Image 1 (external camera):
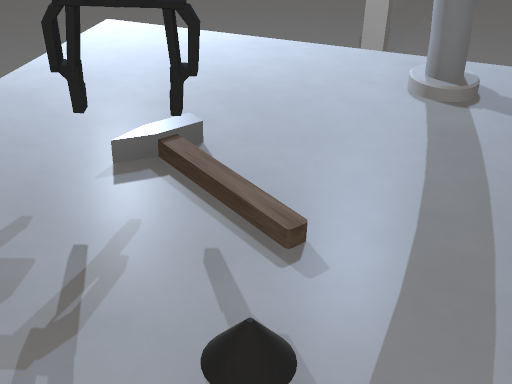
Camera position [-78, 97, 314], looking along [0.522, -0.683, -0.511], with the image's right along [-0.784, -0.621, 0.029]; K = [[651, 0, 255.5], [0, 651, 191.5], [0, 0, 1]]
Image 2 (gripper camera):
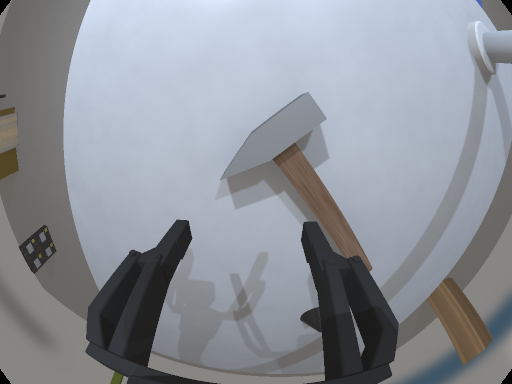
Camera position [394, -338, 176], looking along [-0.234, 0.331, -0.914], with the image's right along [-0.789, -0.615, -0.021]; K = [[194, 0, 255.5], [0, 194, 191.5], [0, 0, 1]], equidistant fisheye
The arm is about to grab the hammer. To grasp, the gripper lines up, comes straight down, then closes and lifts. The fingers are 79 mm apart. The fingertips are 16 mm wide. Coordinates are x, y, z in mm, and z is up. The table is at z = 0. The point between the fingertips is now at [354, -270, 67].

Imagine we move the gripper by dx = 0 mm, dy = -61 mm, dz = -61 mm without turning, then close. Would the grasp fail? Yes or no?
Yes
